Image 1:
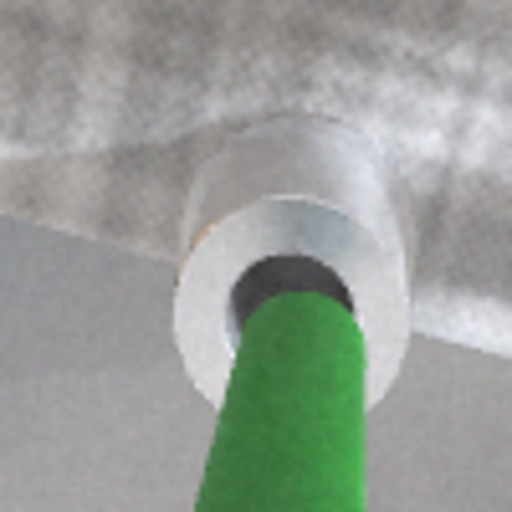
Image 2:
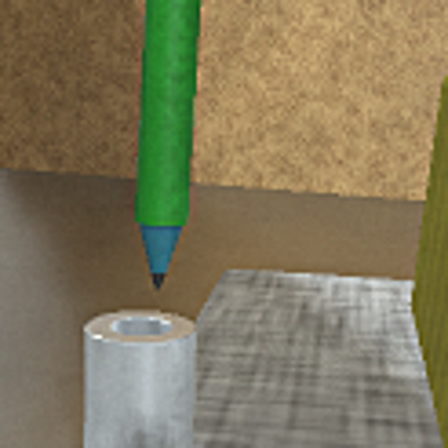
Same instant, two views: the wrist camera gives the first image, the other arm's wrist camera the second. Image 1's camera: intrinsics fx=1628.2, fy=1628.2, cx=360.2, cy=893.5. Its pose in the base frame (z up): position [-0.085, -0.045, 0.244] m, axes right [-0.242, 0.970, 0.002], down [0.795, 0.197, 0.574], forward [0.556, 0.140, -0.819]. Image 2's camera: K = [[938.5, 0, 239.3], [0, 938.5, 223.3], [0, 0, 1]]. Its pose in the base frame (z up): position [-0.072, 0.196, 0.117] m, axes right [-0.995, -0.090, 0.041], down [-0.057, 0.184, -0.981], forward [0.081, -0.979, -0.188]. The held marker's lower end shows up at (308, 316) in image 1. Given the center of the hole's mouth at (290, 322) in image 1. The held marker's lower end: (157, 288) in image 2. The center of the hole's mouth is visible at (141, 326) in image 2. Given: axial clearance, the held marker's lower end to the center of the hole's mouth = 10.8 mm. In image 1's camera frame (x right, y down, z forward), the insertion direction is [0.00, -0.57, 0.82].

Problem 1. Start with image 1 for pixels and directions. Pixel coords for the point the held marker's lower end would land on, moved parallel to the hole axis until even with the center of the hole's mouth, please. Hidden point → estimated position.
(310, 290)

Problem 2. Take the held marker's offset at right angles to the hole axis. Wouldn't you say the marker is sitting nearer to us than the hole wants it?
Yes

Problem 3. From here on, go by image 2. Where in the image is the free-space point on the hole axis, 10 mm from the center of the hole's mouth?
(142, 289)

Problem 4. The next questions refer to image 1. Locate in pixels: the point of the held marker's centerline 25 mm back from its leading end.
(299, 378)

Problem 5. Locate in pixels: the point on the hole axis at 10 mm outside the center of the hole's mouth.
(287, 347)

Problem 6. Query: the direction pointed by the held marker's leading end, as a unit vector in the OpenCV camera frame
[0.01, -0.55, 0.84]

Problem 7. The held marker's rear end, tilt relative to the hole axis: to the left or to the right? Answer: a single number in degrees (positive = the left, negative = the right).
1

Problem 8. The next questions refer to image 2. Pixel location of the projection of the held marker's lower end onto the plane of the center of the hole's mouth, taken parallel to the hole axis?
(156, 328)

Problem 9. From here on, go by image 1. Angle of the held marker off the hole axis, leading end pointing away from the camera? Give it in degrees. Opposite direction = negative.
2

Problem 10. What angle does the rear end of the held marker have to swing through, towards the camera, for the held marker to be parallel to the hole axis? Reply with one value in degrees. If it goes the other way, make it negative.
-2

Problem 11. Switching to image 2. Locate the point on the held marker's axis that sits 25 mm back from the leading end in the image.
(162, 193)

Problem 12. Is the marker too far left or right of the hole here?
right

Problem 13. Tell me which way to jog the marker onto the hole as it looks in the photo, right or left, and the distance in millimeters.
Left, 3.9 millimeters
